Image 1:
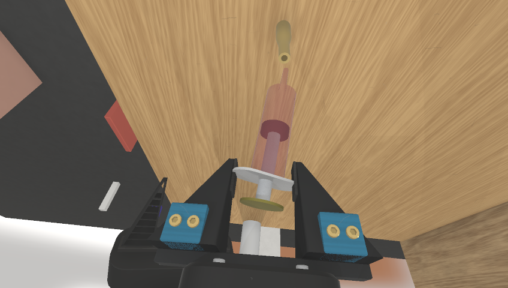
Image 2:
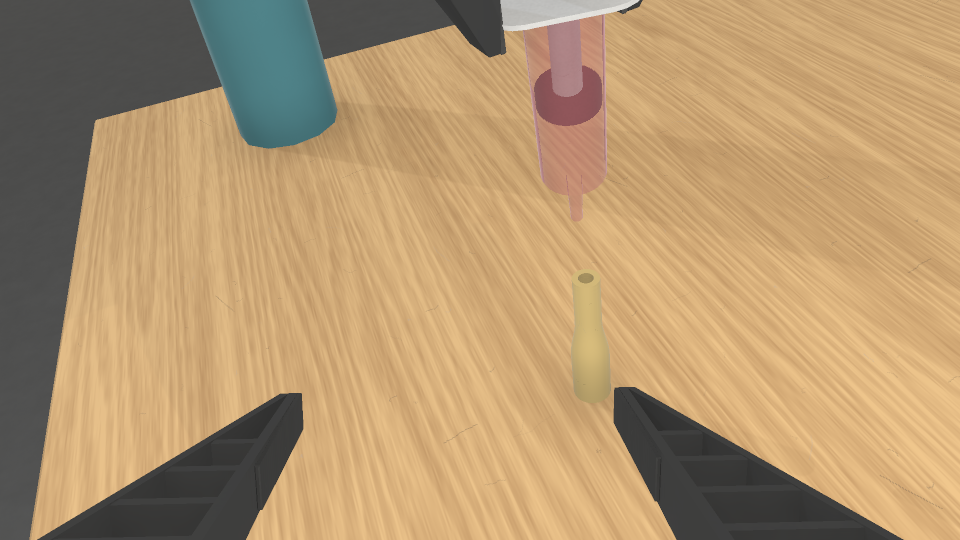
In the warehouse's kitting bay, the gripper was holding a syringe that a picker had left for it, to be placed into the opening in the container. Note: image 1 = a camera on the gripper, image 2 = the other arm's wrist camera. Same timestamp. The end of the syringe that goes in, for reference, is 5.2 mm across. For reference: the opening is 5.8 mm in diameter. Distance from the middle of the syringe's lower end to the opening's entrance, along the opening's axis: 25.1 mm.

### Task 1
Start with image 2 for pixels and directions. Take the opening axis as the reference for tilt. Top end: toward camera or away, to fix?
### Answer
away
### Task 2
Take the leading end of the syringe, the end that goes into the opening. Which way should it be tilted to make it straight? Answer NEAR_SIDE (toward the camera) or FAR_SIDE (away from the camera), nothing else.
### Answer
NEAR_SIDE
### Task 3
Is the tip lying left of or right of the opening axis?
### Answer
Left
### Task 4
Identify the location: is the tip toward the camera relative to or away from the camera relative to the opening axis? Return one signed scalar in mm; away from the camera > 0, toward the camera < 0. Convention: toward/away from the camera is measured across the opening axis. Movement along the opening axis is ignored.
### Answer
3.9
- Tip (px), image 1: (285, 69)
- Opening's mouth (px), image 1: (284, 58)
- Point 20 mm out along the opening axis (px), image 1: (284, 71)
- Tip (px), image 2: (576, 217)
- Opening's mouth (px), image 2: (585, 278)
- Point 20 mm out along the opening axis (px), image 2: (583, 234)
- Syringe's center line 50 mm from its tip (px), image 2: (569, 111)
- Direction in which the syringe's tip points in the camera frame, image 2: [0.15, 0.57, 0.81]
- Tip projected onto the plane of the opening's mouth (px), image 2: (580, 271)
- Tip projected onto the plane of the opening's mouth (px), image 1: (285, 53)
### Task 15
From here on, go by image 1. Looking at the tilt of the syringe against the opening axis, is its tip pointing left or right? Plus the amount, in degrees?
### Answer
Right, 9.3°
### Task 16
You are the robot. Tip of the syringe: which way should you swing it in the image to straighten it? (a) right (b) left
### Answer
b
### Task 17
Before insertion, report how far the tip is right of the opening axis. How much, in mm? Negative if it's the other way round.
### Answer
0.9
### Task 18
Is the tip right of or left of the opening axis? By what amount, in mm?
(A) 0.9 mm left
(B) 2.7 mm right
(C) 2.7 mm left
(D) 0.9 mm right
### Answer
D
